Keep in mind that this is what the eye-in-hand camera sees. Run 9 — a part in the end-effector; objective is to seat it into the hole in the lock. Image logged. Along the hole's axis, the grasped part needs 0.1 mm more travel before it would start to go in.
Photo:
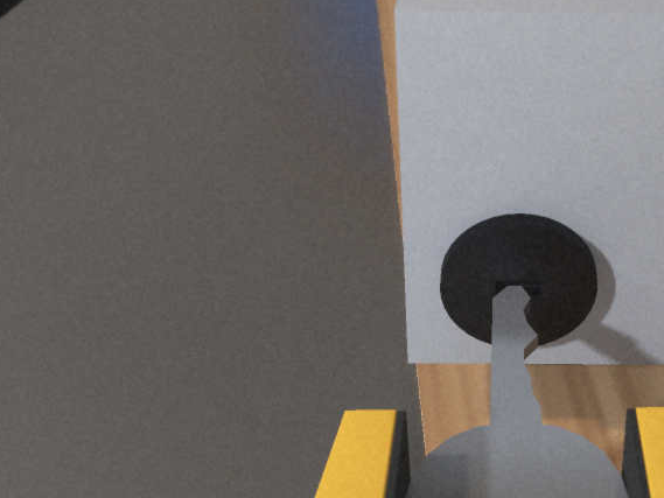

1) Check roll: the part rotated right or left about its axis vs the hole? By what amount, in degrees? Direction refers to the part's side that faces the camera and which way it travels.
1° left

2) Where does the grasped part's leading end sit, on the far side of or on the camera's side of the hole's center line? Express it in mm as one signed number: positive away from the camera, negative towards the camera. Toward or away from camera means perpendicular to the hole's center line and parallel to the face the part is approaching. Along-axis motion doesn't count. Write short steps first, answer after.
Tip at (514, 291), hole at (518, 288)
Gap along the axis ≈ 0.1 mm
Pushed straight in, it lands at (514, 290)
Its miss has a component of 1.9 px away from the camera
Scale that way ≈ 4.85 px/mm
Offset = 1.9 / 4.85 = 0.4 mm
So: 0.4

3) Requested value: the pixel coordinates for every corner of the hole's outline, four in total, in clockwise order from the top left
(495, 281), (542, 281), (541, 296), (495, 295)

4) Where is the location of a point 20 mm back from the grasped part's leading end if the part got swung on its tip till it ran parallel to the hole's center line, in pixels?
(515, 385)

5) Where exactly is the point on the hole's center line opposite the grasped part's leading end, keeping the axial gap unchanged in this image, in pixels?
(518, 289)
